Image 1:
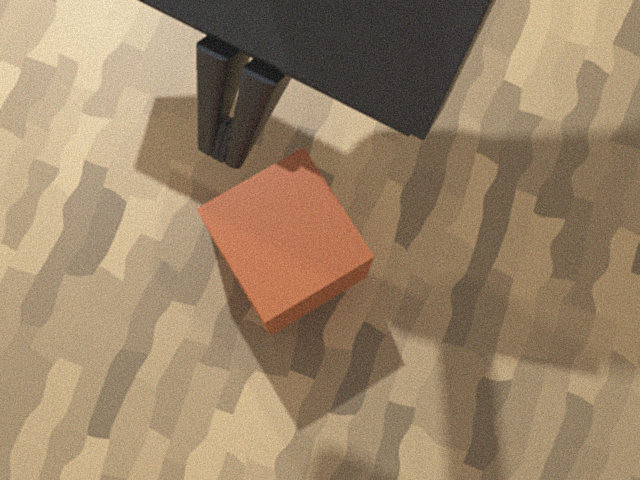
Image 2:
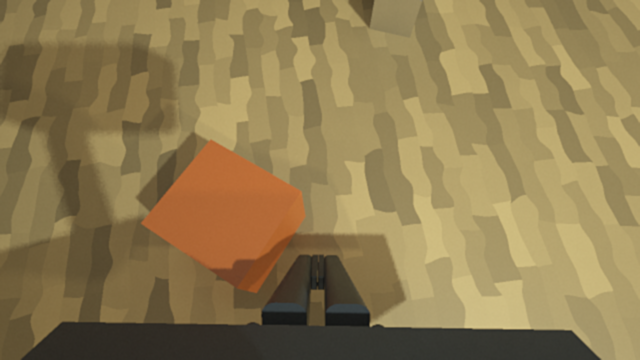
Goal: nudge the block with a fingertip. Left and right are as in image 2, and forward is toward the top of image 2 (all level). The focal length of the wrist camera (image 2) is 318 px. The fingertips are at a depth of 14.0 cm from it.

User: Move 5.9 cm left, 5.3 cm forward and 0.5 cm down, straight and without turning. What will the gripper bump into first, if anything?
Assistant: The block
